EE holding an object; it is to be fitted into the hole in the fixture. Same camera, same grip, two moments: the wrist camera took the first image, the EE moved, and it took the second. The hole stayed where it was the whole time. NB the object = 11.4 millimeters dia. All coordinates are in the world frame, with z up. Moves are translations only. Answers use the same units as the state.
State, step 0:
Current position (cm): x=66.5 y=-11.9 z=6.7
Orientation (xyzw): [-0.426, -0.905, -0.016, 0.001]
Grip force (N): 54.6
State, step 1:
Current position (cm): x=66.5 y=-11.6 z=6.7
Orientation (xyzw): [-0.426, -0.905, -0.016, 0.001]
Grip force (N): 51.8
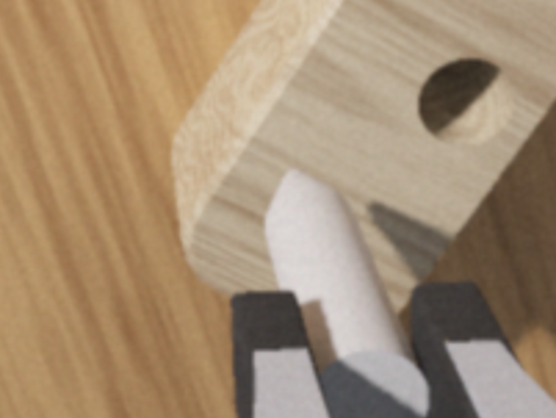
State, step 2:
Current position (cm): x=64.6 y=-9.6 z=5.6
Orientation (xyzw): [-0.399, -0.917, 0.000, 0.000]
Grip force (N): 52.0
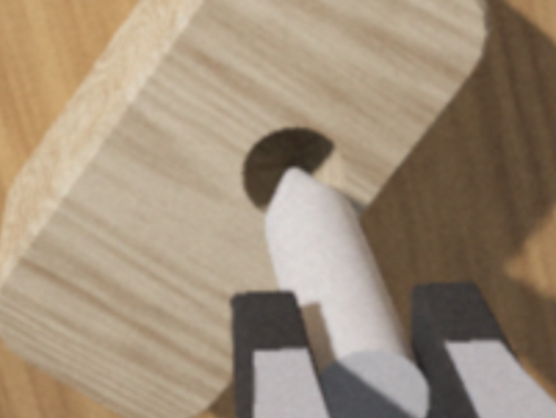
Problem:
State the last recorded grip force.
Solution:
52.0 N
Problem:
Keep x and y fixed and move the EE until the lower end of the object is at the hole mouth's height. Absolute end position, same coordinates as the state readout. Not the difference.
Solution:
x=64.6 y=-9.6 z=5.5
